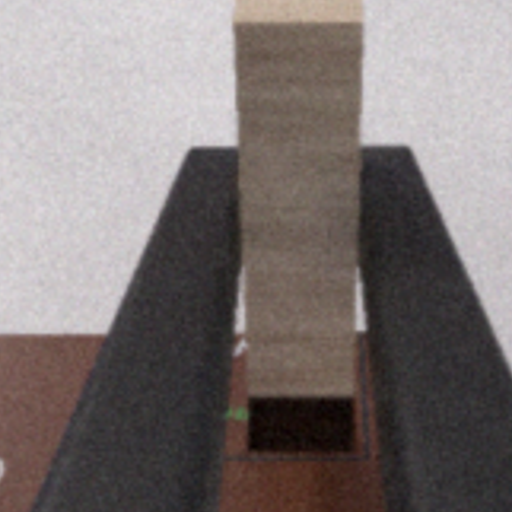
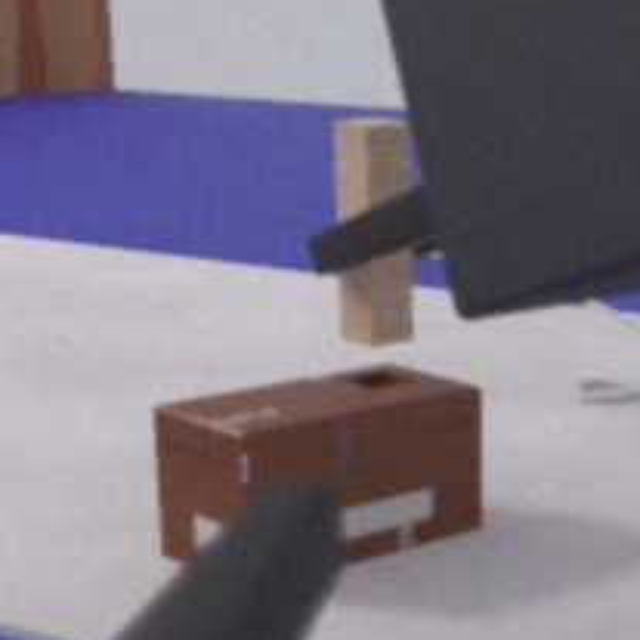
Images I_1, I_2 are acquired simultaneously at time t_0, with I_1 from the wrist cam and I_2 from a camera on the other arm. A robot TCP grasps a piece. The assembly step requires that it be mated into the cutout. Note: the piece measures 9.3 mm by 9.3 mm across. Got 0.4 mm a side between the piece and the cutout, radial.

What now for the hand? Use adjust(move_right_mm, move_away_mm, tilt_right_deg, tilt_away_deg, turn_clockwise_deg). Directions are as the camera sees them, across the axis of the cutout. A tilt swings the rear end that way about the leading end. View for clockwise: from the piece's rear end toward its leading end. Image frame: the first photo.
adjust(0.1, 0.1, 0, 0, 0)
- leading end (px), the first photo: (300, 356)
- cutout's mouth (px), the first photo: (301, 409)
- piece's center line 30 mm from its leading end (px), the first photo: (298, 88)
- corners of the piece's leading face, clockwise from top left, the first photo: (250, 319), (350, 318), (353, 395), (247, 395)
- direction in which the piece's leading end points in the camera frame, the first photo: [0.01, 0.79, 0.61]
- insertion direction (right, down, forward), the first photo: [0.01, 0.79, 0.61]
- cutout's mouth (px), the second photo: (378, 379)
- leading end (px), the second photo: (377, 340)
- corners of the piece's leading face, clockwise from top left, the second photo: (340, 339), (382, 332), (413, 340), (372, 347)
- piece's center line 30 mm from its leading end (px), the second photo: (373, 174)
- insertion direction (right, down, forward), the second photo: [-0.03, 0.96, 0.27]
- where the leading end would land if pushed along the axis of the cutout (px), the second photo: (378, 380)
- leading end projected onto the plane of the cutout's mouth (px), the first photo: (300, 410)
